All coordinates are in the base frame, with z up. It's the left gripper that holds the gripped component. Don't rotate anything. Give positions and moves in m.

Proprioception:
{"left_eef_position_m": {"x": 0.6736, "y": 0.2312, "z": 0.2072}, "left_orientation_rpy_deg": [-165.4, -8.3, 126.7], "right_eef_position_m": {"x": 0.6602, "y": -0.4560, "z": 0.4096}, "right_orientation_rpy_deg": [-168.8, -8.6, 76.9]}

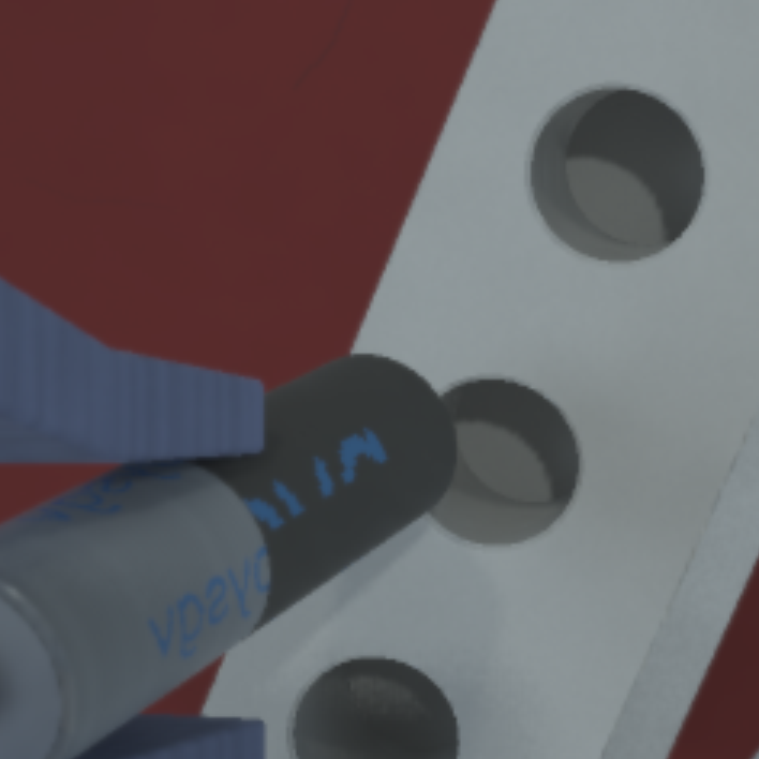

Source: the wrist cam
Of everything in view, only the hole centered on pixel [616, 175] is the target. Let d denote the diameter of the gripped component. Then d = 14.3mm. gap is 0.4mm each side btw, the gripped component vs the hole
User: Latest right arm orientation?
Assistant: [-168.8, -8.6, 76.9]

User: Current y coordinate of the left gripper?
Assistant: 0.2312
